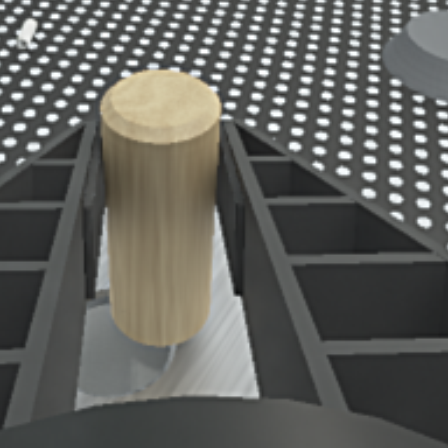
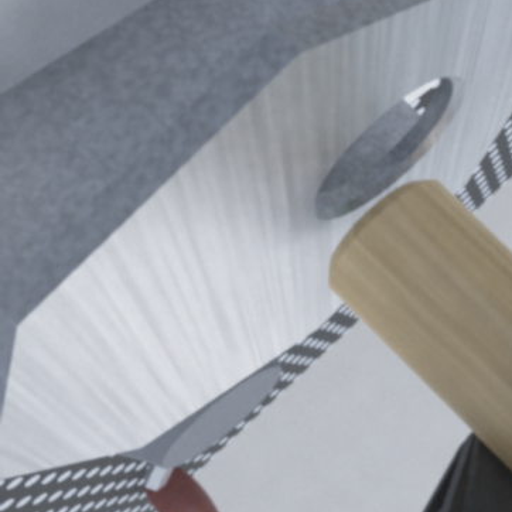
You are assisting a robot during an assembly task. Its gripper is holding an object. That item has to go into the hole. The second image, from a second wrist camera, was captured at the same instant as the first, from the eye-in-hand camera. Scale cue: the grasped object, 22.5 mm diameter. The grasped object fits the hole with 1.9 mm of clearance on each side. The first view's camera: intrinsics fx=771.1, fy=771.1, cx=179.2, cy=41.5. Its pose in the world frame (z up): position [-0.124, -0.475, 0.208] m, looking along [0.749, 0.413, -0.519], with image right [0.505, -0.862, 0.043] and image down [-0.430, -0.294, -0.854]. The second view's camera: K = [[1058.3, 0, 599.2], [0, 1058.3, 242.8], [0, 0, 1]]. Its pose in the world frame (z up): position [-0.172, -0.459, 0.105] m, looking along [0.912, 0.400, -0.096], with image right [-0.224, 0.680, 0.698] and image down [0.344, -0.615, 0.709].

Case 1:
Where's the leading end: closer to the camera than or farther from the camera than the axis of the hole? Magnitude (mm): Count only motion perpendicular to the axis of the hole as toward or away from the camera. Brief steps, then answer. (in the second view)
The second view: leading end at [376, 225], hole at [391, 149]
The first view: leading end at [160, 309], hole at [112, 339]
Let g be the gap along the axis, d the offset away from the second view's camera, and s the offset to the right in the second view
s ≈ -9.3 mm
In the second view it looks 6.6 mm out along the axis: 0.96 g + 0.29 d + 0.01 s = 6.6
In the first view it looks 5.9 mm out along the axis: 0.61 g + 0.76 d + 0.24 s = 5.9
Solving: g = 4.9 mm, d = 6.7 mm
Answer: farther, 6.7 mm

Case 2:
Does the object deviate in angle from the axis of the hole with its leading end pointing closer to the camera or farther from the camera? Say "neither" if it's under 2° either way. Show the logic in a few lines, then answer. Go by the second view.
If it were straight, the object would be seen about 76° from end-on
It's seen about 75° from end-on
Its rear end leans 76 - 75 = 1° closer to the camera, so its leading end points farther from the camera
Answer: neither

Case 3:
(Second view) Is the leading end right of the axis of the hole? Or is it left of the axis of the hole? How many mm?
left, 9.3 mm

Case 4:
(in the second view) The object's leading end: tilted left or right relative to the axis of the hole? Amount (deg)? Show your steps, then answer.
Leading end at [376, 225]
20 mm back along its center line: [471, 319]
If it were straight, that would be at [468, 322]
The difference has a component of 3.9 px right
At about 6.87 px/mm, that's 3.9 / 6.87 = 0.6 mm
Its rear end leans asin(0.6 / 20) = 2° that way, so its leading end points left
Answer: left, 2°
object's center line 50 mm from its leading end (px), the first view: [160, 134]
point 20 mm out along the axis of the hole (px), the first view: [112, 277]
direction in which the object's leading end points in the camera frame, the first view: [-0.01, 0.85, 0.52]
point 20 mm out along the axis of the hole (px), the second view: [487, 248]
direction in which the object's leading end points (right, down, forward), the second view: [-0.72, -0.69, 0.10]
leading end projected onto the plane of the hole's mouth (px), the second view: [354, 202]
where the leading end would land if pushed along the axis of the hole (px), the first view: [159, 323]

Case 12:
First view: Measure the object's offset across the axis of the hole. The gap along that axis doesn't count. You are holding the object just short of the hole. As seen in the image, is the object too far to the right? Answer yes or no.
Yes

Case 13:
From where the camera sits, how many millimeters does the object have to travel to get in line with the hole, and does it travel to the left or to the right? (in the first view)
10.7 mm, to the left
